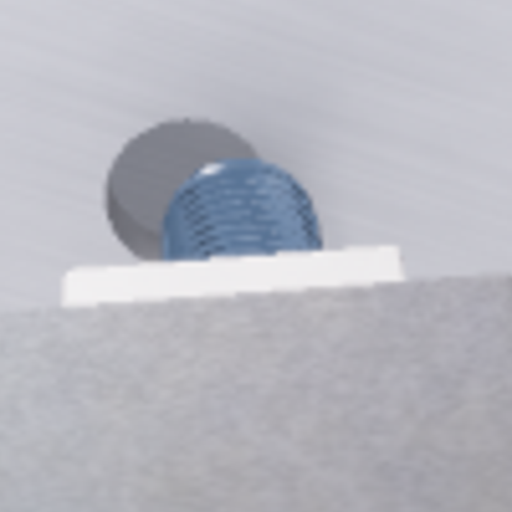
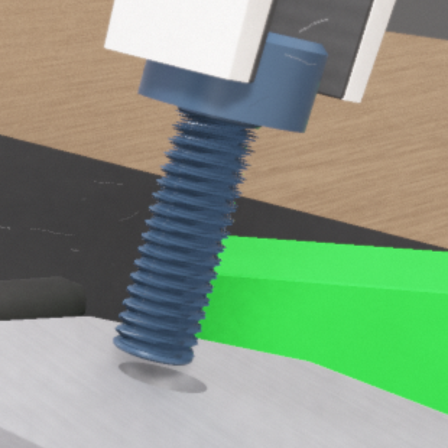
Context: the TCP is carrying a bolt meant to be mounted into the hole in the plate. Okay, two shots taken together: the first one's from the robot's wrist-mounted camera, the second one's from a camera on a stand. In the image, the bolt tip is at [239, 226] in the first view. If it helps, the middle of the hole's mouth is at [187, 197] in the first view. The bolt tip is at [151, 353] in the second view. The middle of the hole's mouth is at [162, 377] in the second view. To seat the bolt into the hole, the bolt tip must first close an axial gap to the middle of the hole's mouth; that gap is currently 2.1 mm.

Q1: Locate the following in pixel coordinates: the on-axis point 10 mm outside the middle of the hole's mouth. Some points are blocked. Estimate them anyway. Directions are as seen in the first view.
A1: [187, 255]
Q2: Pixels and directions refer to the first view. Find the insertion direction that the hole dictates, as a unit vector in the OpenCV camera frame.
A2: [0.06, -0.59, 0.80]
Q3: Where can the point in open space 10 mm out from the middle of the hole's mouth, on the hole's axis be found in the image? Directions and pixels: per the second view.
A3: [182, 308]
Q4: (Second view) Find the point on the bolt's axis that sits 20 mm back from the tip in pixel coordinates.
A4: [191, 214]
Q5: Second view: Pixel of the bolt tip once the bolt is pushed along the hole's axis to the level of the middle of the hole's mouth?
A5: [147, 367]
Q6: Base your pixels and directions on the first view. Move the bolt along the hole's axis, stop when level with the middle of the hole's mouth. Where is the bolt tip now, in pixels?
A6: [239, 214]
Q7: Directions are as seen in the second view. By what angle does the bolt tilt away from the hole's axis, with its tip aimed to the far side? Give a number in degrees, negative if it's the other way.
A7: -1.2
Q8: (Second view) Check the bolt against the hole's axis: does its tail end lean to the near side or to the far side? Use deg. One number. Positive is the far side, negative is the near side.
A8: 1.2
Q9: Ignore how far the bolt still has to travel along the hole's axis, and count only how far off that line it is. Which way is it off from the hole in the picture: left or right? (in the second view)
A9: Left
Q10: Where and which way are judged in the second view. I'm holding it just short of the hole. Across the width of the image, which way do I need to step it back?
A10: To the right.
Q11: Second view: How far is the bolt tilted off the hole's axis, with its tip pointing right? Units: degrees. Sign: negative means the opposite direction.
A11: -0.2
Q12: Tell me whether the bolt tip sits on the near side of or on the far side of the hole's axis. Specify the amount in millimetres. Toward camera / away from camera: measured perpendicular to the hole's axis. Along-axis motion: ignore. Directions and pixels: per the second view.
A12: 3.5 mm to the far side
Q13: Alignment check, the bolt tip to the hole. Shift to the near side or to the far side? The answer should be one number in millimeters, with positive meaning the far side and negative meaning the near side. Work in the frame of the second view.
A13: -3.5
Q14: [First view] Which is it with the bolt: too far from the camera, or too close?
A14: Too far from the camera, 1.6 mm.
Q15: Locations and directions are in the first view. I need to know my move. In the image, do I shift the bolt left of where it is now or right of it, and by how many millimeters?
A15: Left of it, 3.9 mm
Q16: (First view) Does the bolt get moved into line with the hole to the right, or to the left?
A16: left
